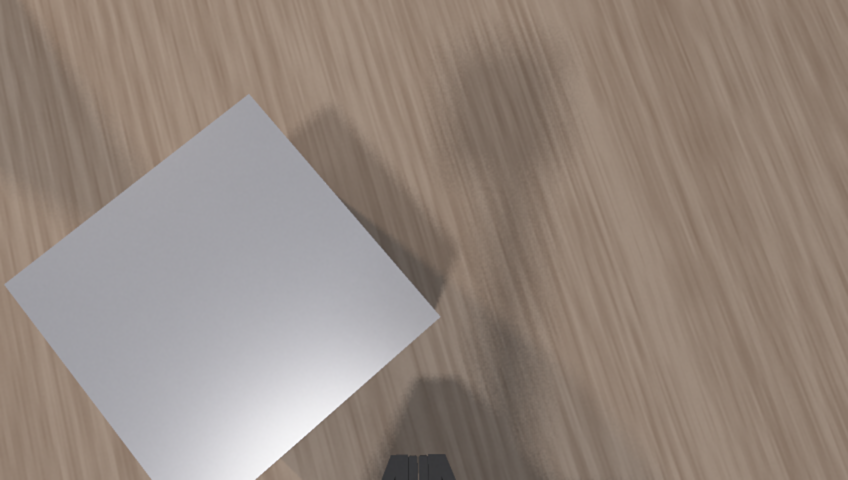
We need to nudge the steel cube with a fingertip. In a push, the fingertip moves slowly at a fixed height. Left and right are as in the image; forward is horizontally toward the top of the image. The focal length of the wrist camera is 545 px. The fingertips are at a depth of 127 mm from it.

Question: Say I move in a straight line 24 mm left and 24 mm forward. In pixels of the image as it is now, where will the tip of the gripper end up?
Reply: (318, 367)

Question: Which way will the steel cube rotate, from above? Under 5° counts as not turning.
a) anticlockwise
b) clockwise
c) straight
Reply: c
